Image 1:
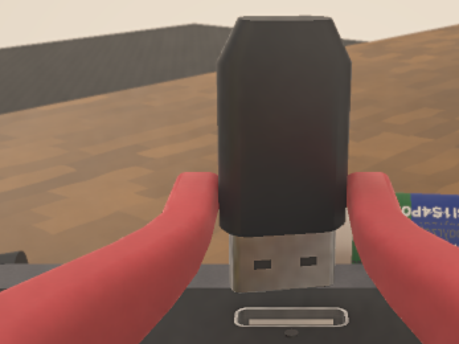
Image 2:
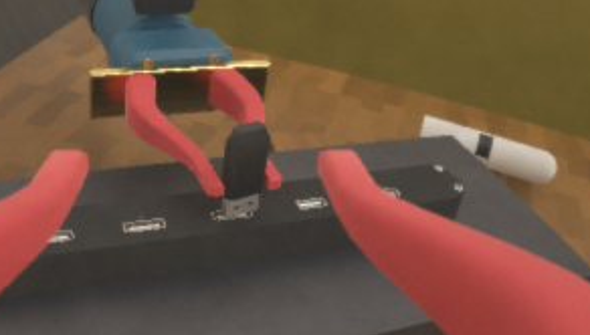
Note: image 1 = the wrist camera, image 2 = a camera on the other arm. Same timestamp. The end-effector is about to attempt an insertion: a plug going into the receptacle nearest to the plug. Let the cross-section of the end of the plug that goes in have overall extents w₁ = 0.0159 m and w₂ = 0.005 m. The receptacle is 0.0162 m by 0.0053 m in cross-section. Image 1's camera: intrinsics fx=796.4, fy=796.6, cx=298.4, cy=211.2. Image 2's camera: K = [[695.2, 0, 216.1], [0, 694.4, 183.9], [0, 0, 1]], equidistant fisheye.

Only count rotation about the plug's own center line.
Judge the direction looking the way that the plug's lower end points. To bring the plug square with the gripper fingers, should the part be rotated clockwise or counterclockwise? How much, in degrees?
clockwise, 12°

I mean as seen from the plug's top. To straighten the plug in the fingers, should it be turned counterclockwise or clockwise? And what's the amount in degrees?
clockwise, 12°

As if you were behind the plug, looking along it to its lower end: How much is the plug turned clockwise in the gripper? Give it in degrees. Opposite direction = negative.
-12

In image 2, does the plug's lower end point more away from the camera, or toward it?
away

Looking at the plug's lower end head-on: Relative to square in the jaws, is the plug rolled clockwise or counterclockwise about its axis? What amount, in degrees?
clockwise, 12°
